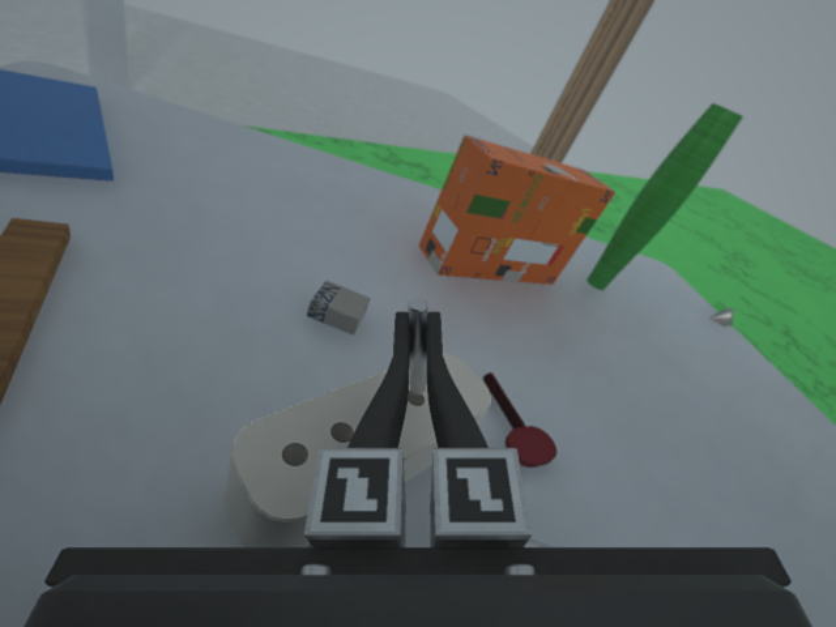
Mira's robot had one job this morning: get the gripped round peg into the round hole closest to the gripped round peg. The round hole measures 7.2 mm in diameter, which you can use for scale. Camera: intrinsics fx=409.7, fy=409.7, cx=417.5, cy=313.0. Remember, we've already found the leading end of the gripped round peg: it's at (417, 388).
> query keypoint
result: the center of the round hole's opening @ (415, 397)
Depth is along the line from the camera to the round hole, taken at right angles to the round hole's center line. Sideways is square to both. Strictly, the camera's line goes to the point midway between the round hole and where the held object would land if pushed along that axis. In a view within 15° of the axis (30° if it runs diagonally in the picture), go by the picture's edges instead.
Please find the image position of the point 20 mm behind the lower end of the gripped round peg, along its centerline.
(417, 353)

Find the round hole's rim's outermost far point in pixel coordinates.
(418, 391)

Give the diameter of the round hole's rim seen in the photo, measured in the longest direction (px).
20 px

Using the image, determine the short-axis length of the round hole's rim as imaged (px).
15 px

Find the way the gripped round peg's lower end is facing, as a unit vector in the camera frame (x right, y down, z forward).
[0.00, 0.70, 0.72]

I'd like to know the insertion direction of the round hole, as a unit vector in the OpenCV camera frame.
[-0.35, 0.74, 0.57]

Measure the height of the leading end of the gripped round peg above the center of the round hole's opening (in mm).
3.4 mm

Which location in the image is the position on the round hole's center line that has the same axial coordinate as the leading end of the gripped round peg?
(418, 391)

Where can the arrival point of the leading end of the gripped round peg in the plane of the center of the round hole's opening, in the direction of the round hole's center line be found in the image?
(414, 394)

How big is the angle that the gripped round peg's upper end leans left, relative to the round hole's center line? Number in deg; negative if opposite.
+15

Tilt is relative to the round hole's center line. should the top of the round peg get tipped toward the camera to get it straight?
no

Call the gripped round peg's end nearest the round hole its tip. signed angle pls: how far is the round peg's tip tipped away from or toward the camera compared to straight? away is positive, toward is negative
+16°

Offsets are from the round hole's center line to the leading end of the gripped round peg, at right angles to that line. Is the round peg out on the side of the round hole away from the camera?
Yes

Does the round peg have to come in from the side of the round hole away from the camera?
Yes
